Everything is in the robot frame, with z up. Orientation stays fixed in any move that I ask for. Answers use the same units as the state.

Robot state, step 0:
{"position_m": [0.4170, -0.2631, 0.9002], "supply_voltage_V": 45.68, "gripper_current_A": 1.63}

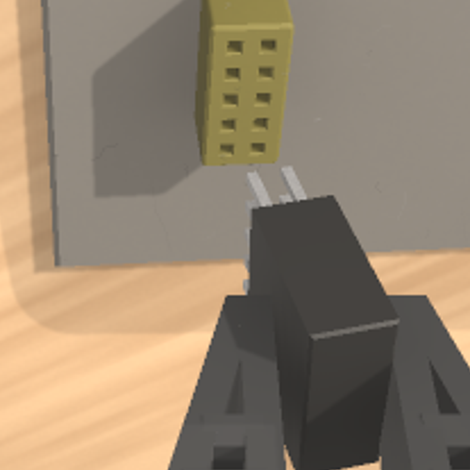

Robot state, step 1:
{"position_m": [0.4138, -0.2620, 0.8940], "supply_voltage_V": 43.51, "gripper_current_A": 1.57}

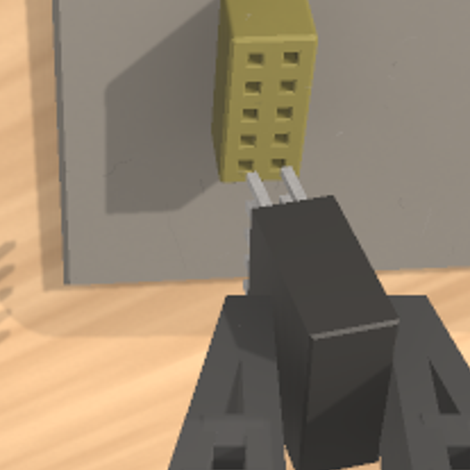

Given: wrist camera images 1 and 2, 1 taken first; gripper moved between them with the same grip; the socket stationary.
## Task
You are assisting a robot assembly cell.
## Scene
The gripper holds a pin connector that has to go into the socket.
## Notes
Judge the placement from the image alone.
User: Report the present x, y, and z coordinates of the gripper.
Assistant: [0.4138, -0.2620, 0.8940]
